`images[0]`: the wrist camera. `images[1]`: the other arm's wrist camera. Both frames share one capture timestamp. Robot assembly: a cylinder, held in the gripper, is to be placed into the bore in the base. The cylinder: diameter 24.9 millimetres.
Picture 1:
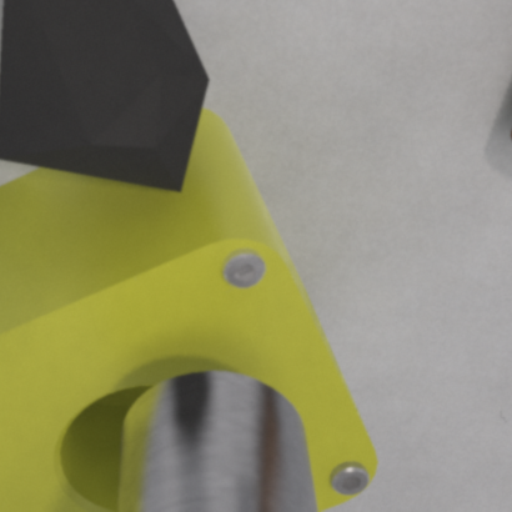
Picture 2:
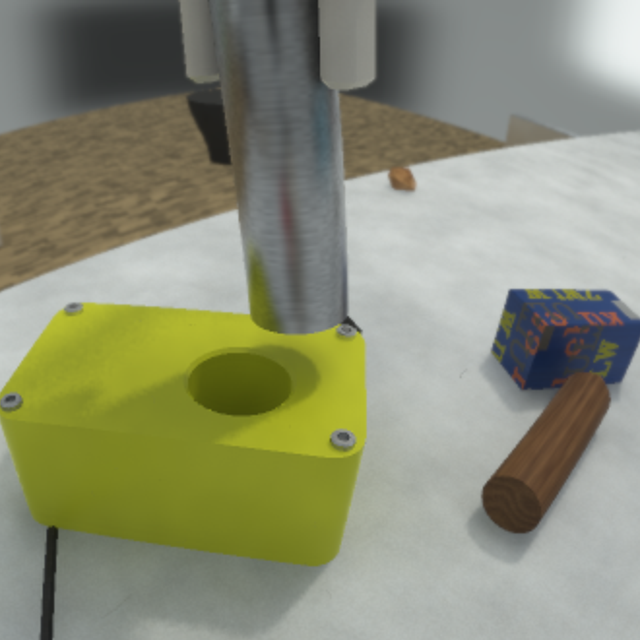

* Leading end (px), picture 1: x=212, y=442
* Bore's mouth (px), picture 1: x=146, y=456
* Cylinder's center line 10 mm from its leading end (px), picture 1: x=215, y=497
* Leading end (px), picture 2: x=299, y=310
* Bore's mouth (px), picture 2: x=240, y=378
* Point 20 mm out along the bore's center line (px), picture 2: x=241, y=310
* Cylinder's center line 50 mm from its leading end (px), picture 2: x=282, y=112
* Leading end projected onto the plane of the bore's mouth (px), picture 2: x=295, y=357
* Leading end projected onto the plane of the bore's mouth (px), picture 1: x=194, y=372
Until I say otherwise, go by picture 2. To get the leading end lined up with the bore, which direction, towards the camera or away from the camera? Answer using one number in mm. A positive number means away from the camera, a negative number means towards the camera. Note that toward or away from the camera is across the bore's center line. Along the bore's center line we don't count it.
-11
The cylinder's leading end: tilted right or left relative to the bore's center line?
Right
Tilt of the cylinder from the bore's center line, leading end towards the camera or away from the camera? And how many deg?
Towards, 4 degrees
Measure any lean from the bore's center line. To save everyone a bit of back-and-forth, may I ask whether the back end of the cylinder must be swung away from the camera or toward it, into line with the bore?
Toward
